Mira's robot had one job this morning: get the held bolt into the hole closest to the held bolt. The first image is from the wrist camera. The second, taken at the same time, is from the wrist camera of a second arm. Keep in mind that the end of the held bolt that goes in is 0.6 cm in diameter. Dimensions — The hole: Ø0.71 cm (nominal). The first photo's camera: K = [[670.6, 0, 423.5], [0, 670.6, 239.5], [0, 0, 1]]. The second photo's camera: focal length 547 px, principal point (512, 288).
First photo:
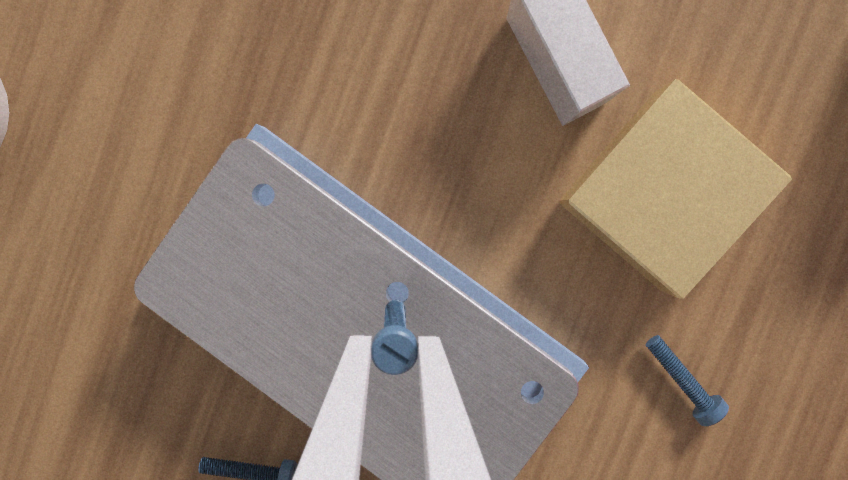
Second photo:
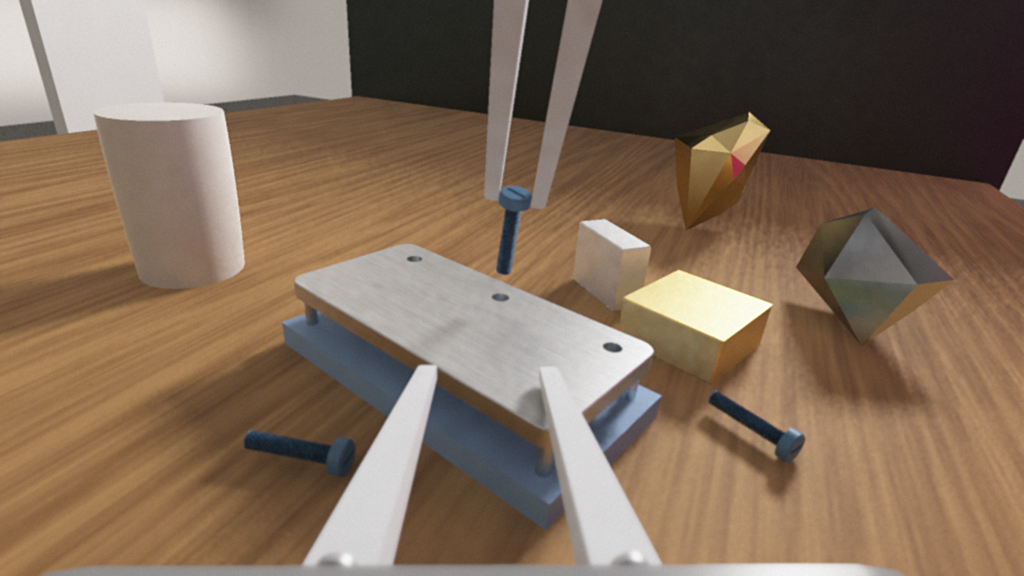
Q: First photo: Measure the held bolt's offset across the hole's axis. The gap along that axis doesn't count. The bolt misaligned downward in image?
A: Yes

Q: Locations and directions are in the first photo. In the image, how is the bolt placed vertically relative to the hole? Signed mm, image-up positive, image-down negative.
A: -2.9 mm

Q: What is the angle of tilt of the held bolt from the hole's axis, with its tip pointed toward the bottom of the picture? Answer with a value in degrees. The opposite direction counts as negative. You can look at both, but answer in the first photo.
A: -10

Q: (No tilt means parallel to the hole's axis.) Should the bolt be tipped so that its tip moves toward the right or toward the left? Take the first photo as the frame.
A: Its tip should move toward the right.
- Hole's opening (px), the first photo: (397, 293)
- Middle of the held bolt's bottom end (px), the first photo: (395, 309)
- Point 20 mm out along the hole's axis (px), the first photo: (390, 302)
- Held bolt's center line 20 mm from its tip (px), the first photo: (394, 334)
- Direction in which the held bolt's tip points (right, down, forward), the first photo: [-0.04, -0.22, 0.97]
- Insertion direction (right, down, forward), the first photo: [0.06, -0.05, 1.00]
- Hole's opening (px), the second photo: (500, 297)
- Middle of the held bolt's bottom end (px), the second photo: (503, 271)
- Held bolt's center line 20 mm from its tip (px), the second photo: (510, 225)
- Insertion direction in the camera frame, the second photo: [-0.07, 0.90, 0.44]
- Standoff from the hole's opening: 0.0128 m
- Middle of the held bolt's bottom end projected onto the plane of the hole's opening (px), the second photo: (501, 300)
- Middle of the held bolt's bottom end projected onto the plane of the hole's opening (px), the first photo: (399, 302)
